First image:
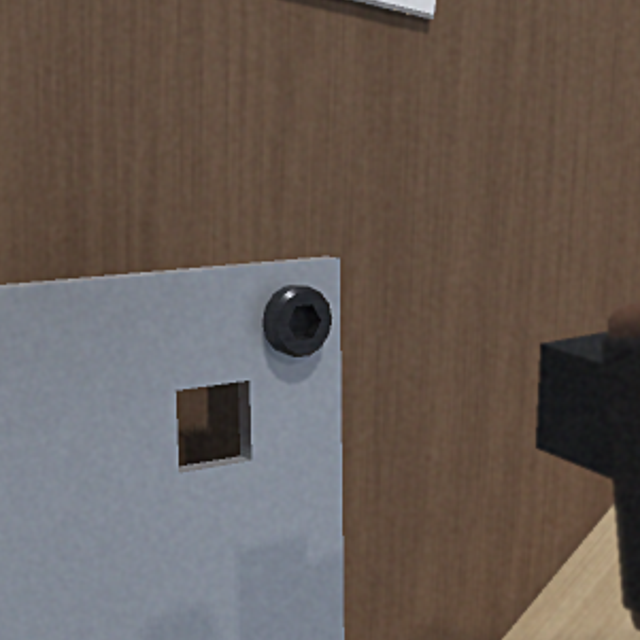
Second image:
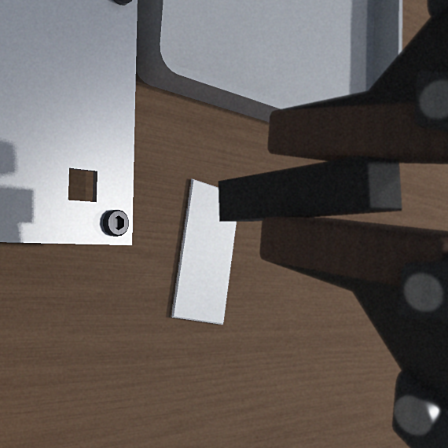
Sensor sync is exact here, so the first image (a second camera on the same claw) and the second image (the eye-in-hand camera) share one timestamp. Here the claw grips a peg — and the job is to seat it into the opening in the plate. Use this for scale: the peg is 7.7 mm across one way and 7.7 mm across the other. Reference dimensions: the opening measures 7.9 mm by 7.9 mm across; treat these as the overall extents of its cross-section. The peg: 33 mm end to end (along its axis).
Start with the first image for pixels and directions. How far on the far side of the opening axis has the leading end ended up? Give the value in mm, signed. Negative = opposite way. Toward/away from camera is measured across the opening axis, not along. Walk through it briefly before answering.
The first image: leading end at (575, 386), opening at (214, 426)
The second image: leading end at (233, 201), opening at (83, 185)
Let g be the gap along the axis, d the offset away from the first image's camera, and s the offset downward in the first image
s ≈ -11.6 mm
In the first image it looks 23.2 mm out along the axis: 0.52 g + 0.85 d + 0.07 s = 23.2
In the second image it looks 27.7 mm out along the axis: 0.48 g - 0.5 d - 0.72 s = 27.7
Solving: g = 42.6 mm, d = 2.2 mm
So: +2.2
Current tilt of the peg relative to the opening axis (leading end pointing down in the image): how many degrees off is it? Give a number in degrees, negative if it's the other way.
-4
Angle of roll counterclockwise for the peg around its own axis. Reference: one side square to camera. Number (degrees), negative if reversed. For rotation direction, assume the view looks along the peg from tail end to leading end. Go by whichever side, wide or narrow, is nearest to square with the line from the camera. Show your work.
Across its leading end, its midline runs from (572, 437) to (578, 334)
Square to the camera, that would run from (557, 437) to (594, 336)
So it's rolled about 23° counterclockwise
So: +23
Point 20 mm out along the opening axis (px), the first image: (332, 470)
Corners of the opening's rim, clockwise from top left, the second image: (69, 167), (97, 171), (96, 202), (68, 200)
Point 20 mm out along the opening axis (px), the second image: (126, 177)
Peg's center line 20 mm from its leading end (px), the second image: (312, 192)
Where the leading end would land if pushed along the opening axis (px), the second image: (117, 211)
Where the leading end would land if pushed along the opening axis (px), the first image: (266, 314)
